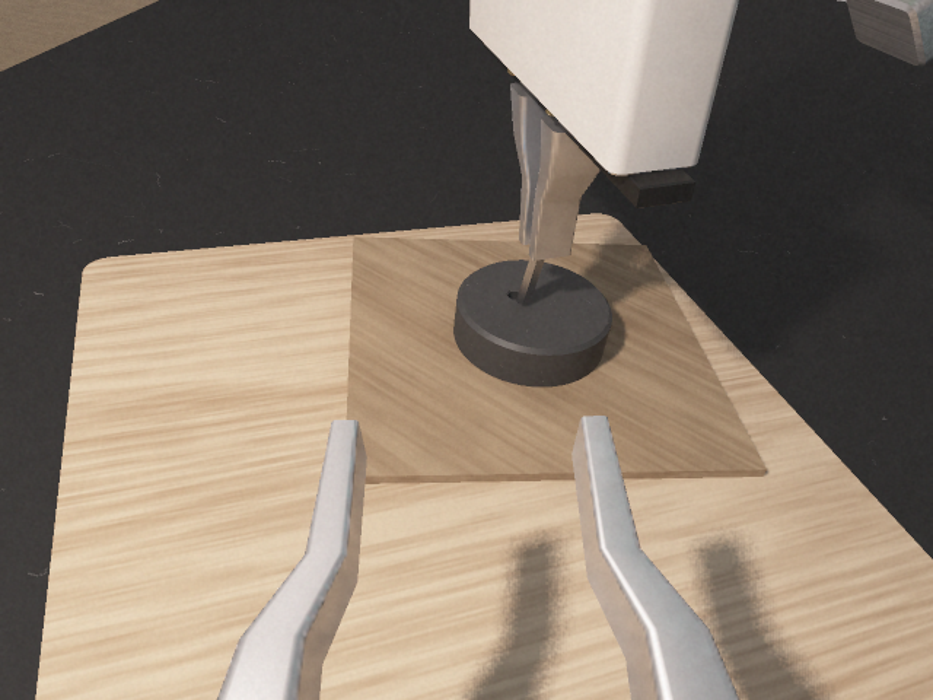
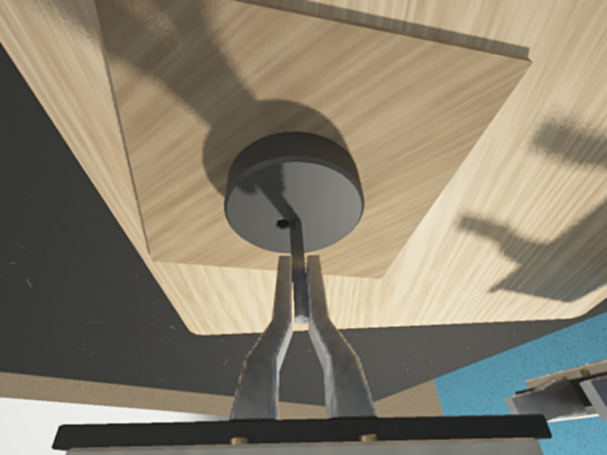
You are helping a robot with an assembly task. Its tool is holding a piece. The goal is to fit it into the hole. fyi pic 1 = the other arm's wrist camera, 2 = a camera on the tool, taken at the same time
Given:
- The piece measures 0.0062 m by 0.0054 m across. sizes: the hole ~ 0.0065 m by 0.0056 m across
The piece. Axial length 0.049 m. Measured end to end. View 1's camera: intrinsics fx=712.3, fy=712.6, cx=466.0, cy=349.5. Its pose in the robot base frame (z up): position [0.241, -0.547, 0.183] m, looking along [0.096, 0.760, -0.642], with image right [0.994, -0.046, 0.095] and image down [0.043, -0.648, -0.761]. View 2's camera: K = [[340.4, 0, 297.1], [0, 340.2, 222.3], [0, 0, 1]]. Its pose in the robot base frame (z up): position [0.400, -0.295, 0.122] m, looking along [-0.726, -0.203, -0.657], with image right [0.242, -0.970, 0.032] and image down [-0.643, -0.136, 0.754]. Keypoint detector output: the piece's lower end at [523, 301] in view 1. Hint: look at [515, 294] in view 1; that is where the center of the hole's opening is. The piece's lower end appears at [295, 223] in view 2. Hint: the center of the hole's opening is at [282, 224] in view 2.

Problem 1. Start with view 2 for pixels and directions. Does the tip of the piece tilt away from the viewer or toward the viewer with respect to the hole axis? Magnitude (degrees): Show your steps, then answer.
If it were straight, the piece would be seen about 49° from end-on
It's seen about 42° from end-on
Its back end leans 49 - 42 = 7° toward the viewer, so its tip points away from the viewer
Final answer: away, 7°
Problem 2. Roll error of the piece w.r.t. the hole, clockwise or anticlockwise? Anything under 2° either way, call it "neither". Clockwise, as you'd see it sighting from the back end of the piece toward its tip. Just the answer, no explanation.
anticlockwise
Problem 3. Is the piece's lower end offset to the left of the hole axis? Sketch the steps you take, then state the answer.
Tip at [295, 223], hole at [282, 224]
Gap along the axis ≈ 0.5 mm
Pushed straight in, it lands at [295, 222]
Its miss has a component of 12.4 px to the right
Scale that way ≈ 2.22 px/mm
Offset = 12.4 / 2.22 = 5.6 mm
Final answer: no
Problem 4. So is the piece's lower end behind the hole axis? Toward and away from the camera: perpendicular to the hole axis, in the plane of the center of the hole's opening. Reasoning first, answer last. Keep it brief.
View 2: tip at [295, 223], hole at [282, 224]
View 1: tip at [523, 301], hole at [515, 294]
Let g be the gap along the axis, d the offset away from view 2's camera, and s the offset to the right in view 2
s ≈ 5.6 mm
In view 2 it looks -0.4 mm out along the axis: 0.76 g + 0.65 d - 0.02 s = -0.4
In view 1 it looks -2.3 mm out along the axis: 0.82 g - 0.24 d - 0.52 s = -2.3
Solving: g = 0.5 mm, d = -1.0 mm
Final answer: no
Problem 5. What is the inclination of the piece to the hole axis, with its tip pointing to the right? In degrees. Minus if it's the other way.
-1
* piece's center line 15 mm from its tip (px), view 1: [533, 269]
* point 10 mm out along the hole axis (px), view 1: [519, 273]
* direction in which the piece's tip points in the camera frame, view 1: [-0.22, 0.76, 0.62]
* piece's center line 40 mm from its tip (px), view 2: [300, 297]
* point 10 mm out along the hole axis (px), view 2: [283, 242]
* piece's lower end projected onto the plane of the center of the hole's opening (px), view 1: [522, 302]
